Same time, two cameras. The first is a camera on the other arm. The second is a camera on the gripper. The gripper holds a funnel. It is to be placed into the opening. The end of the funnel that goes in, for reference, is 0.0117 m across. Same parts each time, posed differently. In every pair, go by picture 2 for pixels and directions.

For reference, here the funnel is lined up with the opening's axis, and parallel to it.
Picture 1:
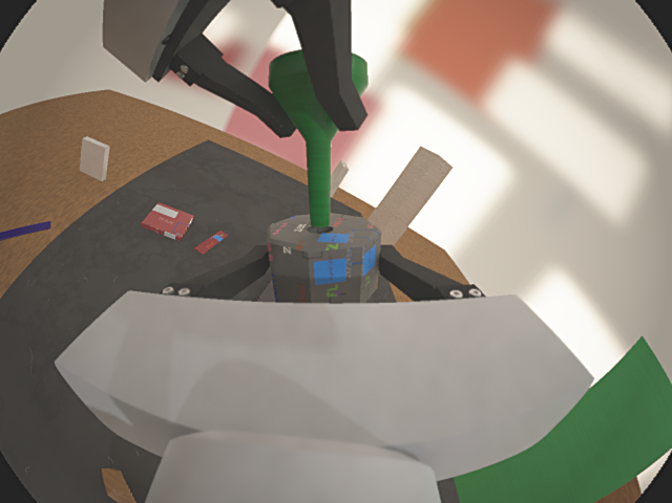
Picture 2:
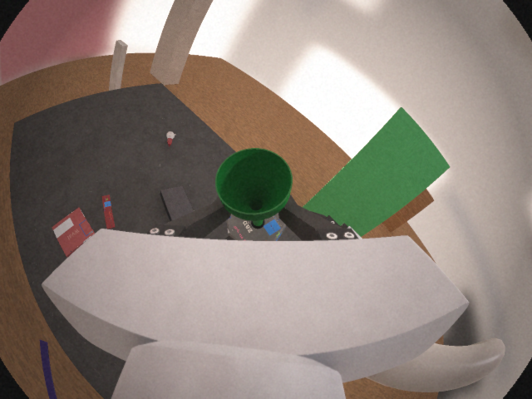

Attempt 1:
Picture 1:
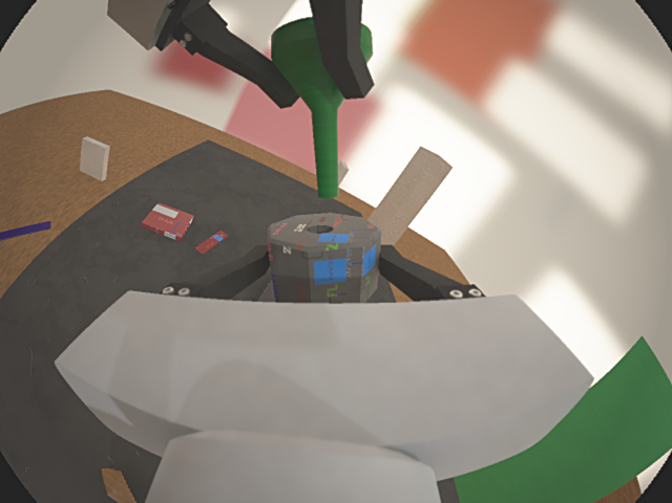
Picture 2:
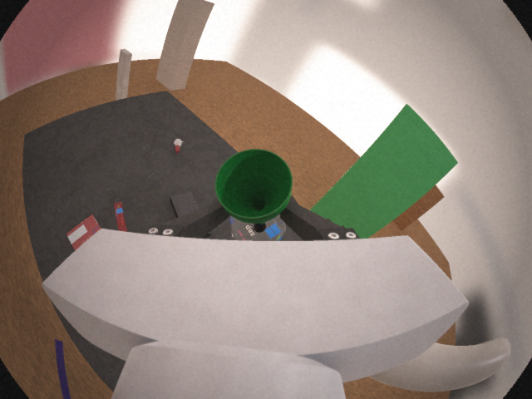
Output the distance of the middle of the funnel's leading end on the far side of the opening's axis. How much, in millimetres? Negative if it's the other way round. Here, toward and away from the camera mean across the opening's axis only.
1.2

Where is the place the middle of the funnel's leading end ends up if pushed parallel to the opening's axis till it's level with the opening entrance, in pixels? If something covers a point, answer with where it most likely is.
(263, 224)

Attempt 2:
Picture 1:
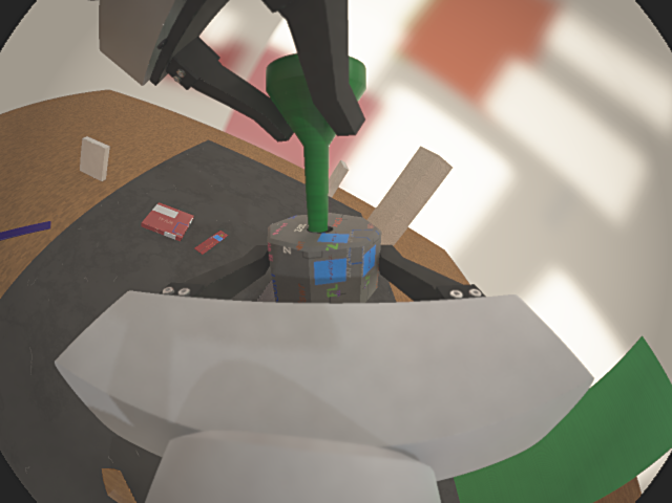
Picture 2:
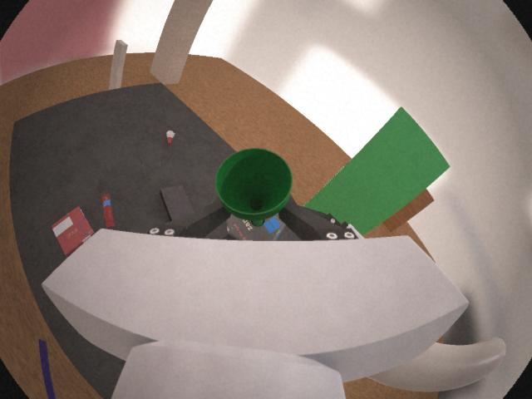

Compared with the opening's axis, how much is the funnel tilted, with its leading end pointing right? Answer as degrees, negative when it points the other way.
0

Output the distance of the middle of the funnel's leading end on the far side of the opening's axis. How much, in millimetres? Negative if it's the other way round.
-1.5

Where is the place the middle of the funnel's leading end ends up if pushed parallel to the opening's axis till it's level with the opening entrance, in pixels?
(257, 221)

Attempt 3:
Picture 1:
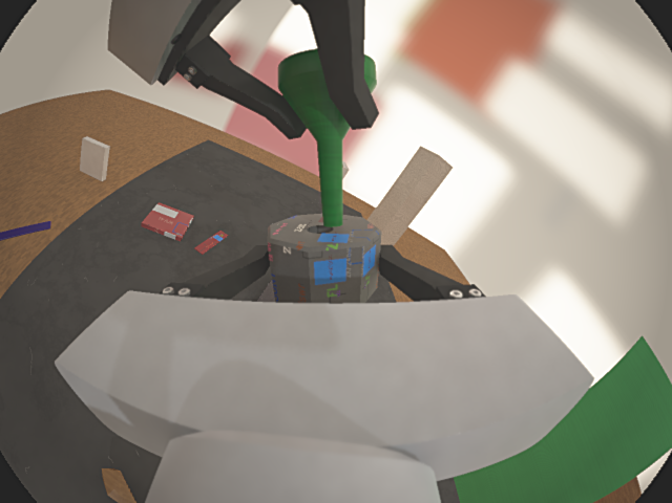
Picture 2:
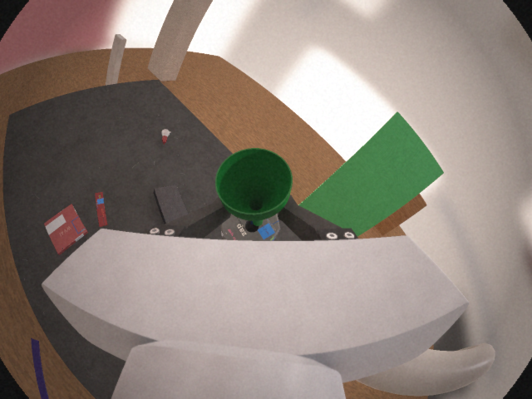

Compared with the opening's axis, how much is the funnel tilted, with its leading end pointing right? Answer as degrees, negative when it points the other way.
3

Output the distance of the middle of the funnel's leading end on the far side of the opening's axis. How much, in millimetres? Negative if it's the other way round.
3.4

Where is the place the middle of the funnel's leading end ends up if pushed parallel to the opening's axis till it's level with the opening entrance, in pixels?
(257, 222)
